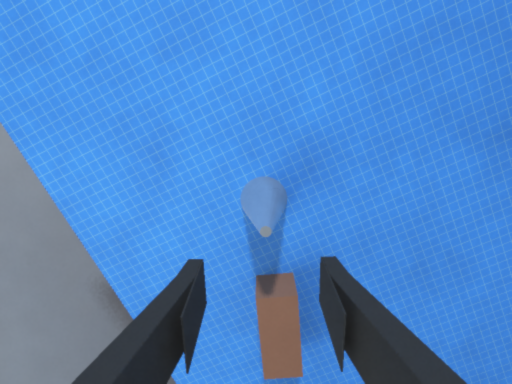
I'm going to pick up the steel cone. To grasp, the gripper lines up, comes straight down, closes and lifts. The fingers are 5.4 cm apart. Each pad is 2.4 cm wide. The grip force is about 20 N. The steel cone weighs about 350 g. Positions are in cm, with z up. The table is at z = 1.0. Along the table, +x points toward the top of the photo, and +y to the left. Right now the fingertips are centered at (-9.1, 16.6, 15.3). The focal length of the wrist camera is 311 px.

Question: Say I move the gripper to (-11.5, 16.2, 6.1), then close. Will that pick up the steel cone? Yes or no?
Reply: No

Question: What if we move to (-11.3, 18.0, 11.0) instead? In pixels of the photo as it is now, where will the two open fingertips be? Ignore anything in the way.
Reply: (196, 275) and (282, 273)

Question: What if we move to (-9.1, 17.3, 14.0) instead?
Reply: (196, 267) and (301, 265)

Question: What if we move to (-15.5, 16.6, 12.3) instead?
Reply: (218, 346) and (305, 344)

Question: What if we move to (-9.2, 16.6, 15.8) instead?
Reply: (203, 289) and (321, 287)
